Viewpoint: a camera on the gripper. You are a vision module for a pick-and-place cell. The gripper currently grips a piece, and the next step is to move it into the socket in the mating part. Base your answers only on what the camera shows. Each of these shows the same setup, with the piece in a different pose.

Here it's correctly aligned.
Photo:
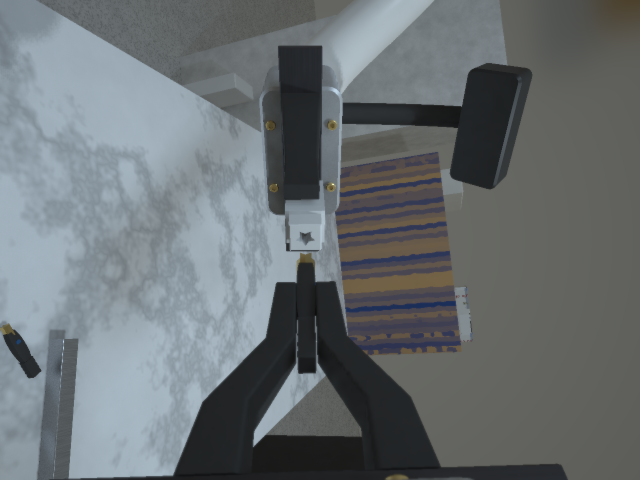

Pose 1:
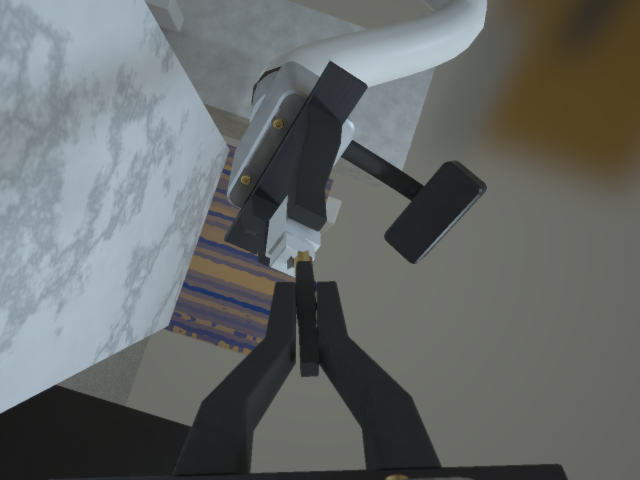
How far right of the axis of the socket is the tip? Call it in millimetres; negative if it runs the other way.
3.9
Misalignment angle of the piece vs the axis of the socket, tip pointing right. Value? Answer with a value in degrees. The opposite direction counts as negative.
-3.5
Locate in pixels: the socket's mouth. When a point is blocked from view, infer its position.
x=291, y=263
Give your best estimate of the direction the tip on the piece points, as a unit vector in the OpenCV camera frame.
[-0.07, -0.69, 0.72]
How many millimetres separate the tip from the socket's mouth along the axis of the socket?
2.5 mm

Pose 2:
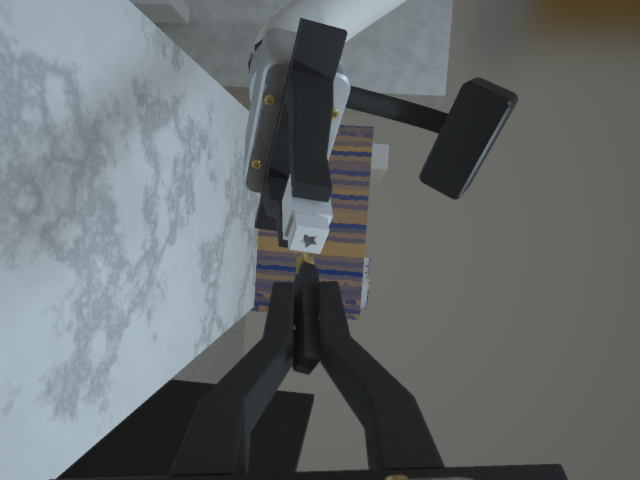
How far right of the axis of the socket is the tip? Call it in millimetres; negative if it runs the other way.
-1.5
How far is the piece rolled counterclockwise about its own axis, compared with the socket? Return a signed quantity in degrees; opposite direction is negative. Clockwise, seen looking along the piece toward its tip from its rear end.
-10.8
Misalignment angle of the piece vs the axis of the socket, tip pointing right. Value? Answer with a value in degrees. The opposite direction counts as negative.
2.1
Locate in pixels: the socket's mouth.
x=308, y=240
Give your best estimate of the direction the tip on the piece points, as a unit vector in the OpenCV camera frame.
[-0.03, -0.63, 0.77]
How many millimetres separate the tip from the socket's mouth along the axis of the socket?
5.6 mm

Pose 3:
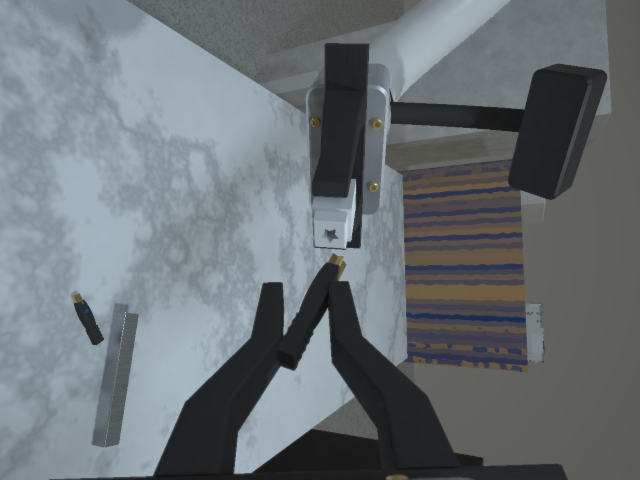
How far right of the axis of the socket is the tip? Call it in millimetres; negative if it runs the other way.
4.7
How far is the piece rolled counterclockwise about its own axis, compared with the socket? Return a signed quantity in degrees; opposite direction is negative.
-2.4
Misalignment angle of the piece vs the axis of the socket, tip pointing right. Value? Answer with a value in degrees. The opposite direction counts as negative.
12.7
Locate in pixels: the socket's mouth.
x=329, y=235
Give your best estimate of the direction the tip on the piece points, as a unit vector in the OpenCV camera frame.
[0.36, -0.60, 0.72]
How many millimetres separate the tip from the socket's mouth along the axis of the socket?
12.6 mm

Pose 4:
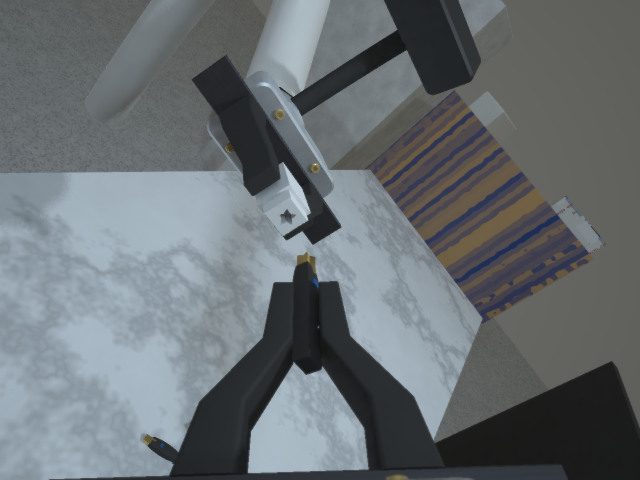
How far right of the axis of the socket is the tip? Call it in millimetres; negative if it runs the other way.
2.9
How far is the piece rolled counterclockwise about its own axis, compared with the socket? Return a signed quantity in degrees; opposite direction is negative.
-2.9
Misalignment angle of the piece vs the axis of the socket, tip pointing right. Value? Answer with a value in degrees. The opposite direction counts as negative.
10.0
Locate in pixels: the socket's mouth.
x=286, y=217
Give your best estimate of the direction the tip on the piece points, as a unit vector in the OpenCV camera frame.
[-0.03, -0.63, 0.77]
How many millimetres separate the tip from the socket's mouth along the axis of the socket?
18.0 mm

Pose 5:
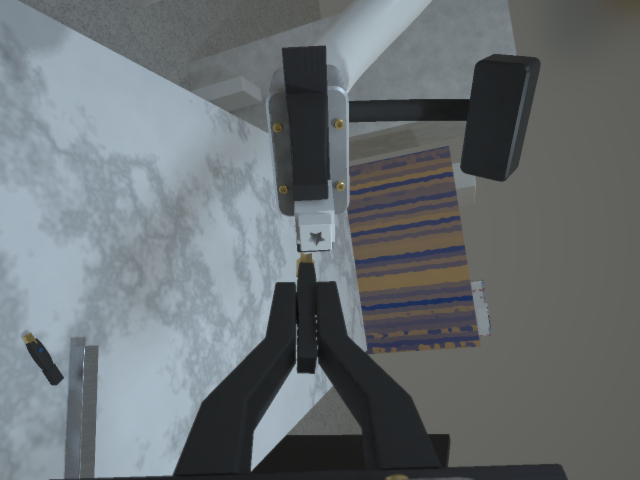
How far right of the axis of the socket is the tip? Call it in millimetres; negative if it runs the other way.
-3.9
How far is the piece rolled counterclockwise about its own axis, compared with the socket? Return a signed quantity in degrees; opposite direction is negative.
-7.7
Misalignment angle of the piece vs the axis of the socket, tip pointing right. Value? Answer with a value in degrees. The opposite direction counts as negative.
0.0
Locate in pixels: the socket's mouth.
x=315, y=238
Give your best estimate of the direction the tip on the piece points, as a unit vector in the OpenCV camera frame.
[-0.03, -0.63, 0.77]
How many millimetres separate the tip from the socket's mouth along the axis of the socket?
11.4 mm
